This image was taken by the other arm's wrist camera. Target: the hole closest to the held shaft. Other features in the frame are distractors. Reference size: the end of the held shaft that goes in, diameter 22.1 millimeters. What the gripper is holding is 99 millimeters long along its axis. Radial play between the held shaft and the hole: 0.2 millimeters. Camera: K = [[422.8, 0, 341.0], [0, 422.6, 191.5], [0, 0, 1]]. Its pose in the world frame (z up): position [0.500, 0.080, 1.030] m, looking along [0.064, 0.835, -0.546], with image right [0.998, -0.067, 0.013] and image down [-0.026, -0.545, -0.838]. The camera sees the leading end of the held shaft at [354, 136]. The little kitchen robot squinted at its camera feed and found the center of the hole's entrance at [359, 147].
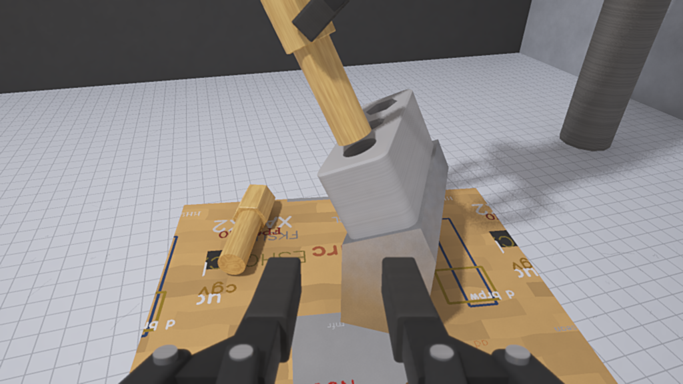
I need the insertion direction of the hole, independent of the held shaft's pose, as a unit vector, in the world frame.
[0.42, -0.15, -0.89]
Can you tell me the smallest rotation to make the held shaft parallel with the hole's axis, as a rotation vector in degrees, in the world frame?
[2, 0, 1]
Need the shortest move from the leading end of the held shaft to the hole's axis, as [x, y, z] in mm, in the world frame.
[0.0, 0.0, 0.0]
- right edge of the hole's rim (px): [376, 139]
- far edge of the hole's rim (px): [357, 142]
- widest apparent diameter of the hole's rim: 37 px
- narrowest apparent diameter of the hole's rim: 12 px
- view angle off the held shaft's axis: 75°
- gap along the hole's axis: 7.5 mm
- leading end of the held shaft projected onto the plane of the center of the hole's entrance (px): [359, 147]
